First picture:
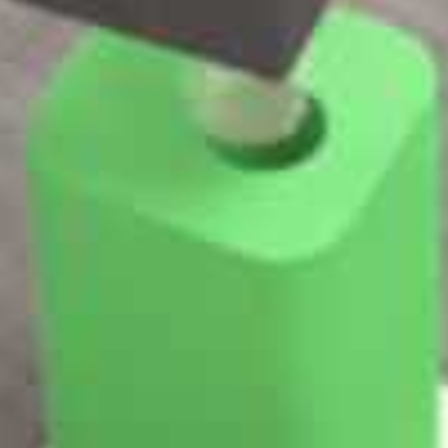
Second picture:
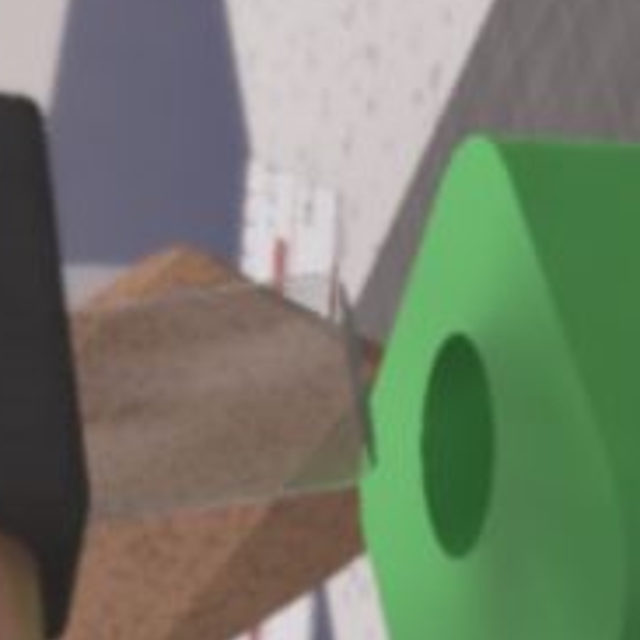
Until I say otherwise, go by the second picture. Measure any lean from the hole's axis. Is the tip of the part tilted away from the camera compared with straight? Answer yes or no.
no

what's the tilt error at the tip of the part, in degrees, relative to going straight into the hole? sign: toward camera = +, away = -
+11°

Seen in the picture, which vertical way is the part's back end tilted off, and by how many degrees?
Down, 11°

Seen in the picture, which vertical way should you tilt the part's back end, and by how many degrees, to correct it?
Up, 11°

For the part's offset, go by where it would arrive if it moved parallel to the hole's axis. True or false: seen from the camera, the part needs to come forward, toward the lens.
False

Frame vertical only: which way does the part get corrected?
Toward the bottom

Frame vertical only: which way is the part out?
Toward the top
